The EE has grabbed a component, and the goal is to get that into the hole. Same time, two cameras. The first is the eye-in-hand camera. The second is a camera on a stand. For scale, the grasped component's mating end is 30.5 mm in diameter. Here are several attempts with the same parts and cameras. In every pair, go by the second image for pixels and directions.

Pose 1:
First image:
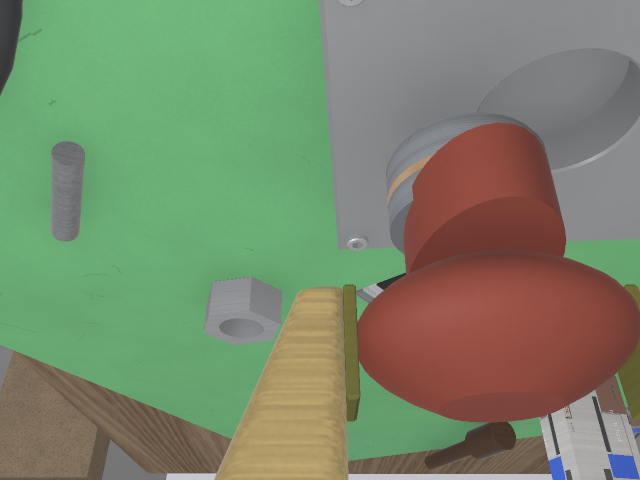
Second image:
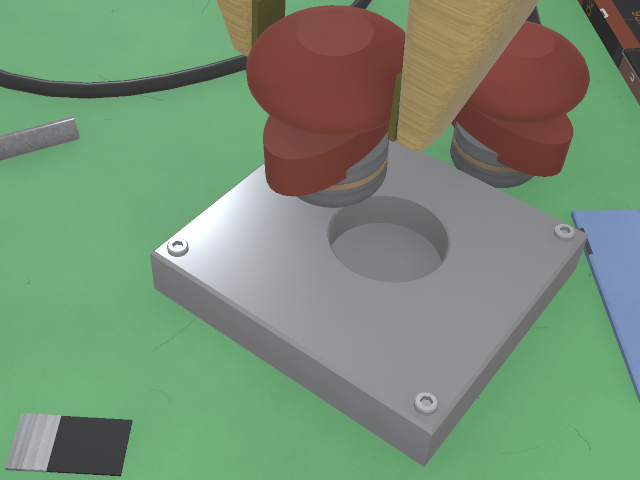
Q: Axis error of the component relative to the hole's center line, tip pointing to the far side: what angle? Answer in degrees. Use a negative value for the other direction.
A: 3
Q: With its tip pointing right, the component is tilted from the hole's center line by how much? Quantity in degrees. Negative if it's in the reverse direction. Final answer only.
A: 2
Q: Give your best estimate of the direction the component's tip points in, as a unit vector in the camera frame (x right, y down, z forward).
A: [0.00, 0.66, 0.76]

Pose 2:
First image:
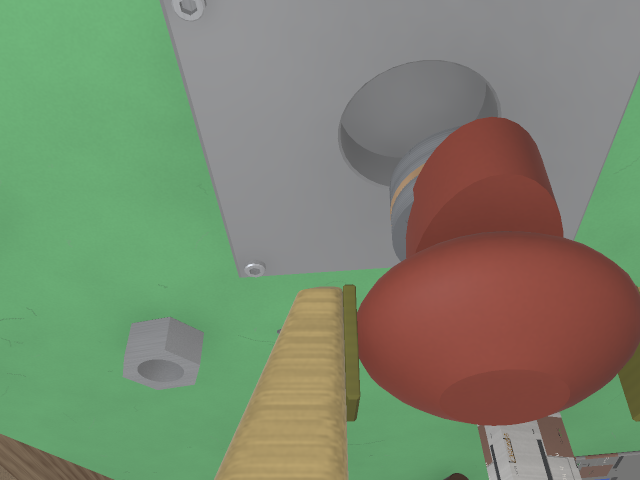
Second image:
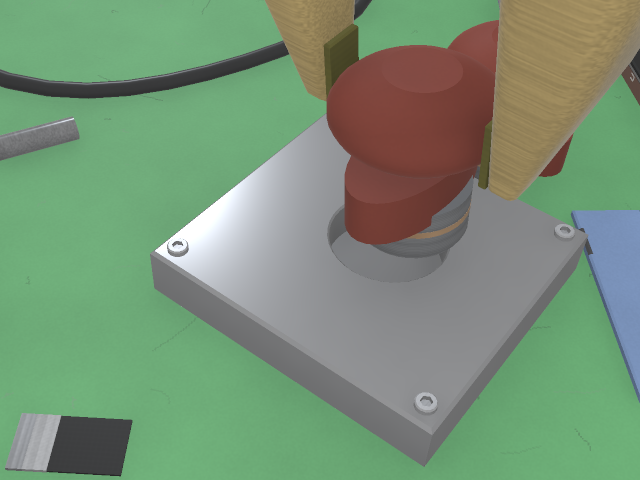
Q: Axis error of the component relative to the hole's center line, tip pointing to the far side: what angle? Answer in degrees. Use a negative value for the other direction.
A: -1
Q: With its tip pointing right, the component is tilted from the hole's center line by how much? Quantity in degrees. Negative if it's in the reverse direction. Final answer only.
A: 4
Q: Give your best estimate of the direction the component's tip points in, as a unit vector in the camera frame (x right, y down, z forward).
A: [0.01, 0.72, 0.70]
